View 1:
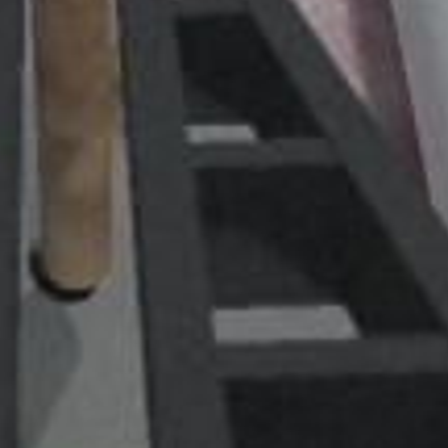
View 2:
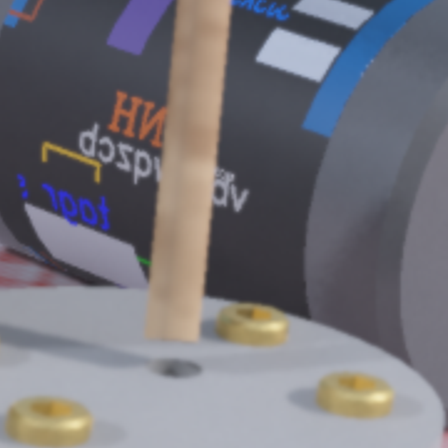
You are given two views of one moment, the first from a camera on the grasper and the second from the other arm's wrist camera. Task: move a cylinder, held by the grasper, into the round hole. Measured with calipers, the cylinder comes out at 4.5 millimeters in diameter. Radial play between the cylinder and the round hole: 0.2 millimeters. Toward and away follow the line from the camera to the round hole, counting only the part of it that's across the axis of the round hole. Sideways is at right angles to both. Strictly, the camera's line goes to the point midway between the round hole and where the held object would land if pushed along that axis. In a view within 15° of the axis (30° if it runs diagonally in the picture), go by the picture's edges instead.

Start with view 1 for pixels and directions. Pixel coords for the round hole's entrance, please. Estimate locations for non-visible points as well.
(64, 265)
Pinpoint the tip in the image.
(77, 254)
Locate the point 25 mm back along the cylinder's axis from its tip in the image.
(70, 12)
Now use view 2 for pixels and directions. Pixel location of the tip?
(170, 340)
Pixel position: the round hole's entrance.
(173, 367)
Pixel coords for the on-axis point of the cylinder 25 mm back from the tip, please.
(199, 45)
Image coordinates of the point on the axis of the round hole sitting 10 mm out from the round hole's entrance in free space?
(190, 253)
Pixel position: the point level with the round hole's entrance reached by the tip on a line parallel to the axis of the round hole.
(166, 367)
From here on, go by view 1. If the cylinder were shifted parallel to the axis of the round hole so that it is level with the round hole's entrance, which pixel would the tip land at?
(64, 274)
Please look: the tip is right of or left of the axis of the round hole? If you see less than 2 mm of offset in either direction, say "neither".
neither
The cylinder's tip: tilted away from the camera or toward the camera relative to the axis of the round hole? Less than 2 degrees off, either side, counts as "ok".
Away
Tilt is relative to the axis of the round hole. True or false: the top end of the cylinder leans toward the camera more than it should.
True
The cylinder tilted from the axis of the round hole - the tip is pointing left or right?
Right
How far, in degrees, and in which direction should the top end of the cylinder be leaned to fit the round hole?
17° to the right
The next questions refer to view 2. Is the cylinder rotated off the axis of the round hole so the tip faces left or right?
Right
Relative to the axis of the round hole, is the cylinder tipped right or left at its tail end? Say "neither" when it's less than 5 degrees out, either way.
neither
